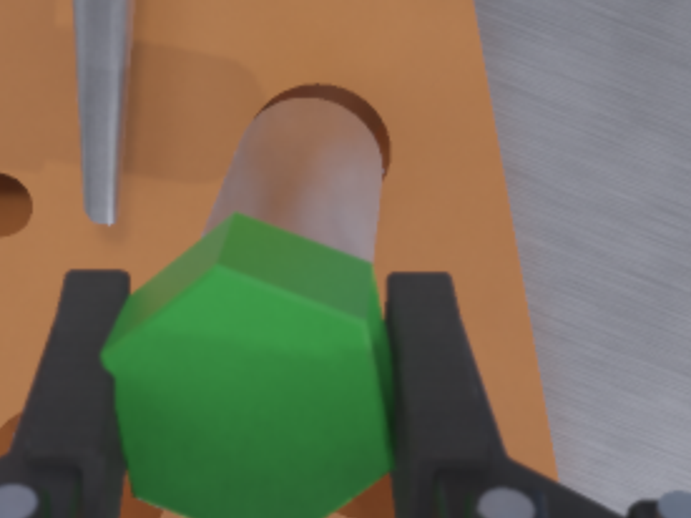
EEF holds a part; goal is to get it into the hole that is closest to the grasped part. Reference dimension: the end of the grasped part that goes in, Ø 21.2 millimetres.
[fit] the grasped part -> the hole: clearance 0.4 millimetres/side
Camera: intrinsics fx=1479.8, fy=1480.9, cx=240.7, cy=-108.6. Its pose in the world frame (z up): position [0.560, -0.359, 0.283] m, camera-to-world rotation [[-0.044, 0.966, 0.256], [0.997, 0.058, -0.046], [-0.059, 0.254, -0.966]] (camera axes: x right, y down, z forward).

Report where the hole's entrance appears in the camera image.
x=318, y=151
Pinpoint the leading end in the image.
x=308, y=168
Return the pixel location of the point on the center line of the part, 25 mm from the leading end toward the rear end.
x=291, y=237
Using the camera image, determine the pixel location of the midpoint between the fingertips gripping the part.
x=257, y=341
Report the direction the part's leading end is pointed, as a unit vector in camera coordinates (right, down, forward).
[0.13, -0.16, 0.98]
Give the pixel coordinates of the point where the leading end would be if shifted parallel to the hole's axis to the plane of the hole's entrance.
x=309, y=133
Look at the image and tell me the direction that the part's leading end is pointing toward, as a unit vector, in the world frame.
[0.09, 0.08, -0.99]
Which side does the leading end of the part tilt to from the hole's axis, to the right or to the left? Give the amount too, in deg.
Right, 4°
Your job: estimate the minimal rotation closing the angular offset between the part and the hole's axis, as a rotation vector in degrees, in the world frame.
[-4, 5, 0]
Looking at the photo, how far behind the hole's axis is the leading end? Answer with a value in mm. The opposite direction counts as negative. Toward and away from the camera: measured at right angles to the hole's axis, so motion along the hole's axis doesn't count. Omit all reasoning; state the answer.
-2.9
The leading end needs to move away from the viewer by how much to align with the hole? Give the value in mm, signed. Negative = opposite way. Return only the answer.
+2.9
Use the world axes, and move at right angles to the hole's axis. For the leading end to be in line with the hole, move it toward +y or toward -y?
+y
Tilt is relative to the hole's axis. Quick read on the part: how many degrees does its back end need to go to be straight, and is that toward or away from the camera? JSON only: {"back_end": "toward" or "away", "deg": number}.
{"back_end": "away", "deg": 5}
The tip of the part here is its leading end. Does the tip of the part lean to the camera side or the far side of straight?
It leans to the far side, by 5°.
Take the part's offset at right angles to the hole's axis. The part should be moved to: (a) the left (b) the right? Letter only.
b
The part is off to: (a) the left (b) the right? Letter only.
a
